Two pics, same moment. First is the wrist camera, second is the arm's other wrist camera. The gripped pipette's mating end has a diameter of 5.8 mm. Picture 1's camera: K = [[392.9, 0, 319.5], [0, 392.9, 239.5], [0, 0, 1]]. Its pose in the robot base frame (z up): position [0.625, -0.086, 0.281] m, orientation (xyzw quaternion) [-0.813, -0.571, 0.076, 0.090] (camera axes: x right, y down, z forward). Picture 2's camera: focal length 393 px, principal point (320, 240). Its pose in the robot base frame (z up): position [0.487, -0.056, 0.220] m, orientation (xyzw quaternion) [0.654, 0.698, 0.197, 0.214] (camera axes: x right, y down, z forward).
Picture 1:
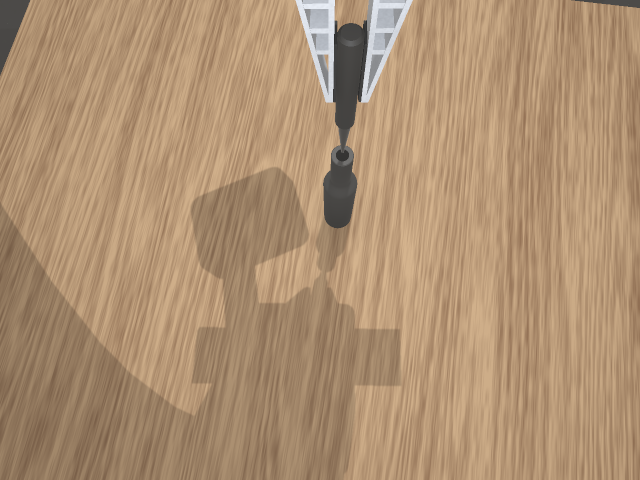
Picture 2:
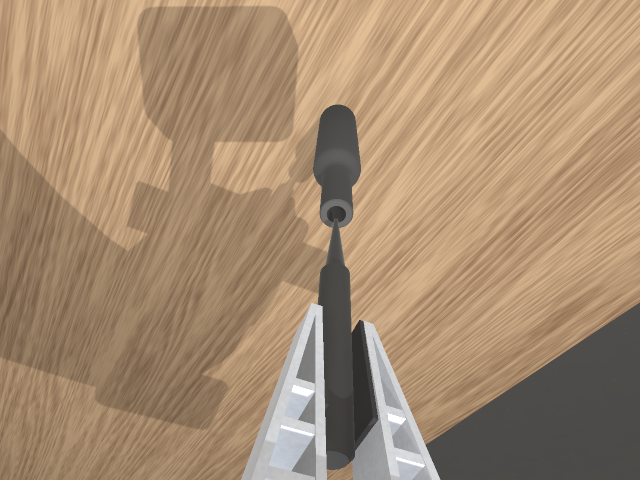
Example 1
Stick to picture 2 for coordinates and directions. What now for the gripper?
It's lined up and straight, so slide it straight in.

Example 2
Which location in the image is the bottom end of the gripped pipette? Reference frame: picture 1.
(342, 151)

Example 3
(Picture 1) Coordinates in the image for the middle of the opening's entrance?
(342, 155)

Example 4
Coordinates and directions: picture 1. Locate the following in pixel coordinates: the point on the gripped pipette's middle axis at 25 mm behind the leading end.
(344, 124)

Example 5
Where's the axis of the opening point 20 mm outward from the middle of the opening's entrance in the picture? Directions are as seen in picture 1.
(344, 134)

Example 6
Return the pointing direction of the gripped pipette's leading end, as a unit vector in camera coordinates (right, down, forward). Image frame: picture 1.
[0.02, 0.23, 0.97]

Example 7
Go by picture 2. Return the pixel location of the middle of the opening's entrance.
(336, 214)

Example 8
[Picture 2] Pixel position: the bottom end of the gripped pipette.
(336, 219)

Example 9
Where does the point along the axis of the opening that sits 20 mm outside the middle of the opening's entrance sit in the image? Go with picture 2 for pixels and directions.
(335, 250)

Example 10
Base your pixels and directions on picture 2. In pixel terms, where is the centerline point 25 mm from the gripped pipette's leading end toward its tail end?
(335, 268)

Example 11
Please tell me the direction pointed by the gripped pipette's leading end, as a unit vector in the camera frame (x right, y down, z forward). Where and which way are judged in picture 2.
[0.05, -0.56, 0.83]

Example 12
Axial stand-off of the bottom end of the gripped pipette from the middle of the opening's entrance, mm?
3.4 mm

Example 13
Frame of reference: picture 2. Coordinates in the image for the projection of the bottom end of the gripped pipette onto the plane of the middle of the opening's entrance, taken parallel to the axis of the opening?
(336, 214)

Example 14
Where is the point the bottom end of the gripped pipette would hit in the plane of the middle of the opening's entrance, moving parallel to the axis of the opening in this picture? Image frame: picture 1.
(342, 155)

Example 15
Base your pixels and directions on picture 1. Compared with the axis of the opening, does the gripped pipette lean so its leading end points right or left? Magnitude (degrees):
0°

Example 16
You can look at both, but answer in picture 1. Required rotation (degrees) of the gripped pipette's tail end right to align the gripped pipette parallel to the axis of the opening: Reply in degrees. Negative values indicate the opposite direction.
0
